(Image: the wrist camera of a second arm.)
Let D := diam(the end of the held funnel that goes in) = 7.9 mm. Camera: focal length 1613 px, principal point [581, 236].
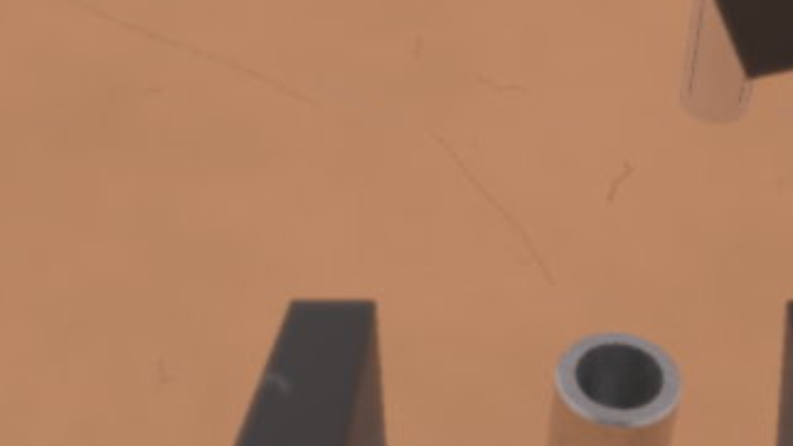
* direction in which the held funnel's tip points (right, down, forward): [-0.10, 0.73, 0.67]
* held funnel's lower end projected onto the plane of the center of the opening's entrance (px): [662, 371]
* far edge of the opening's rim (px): [625, 344]
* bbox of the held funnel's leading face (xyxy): [679, 80, 748, 123]
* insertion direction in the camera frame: [-0.10, 0.73, 0.68]
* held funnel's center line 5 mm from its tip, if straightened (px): [722, 57]
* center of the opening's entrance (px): [619, 375]

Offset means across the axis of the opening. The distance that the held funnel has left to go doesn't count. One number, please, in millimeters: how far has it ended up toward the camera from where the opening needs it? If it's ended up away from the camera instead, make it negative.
-2 mm

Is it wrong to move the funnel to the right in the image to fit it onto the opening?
Yes
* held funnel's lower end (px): [713, 102]
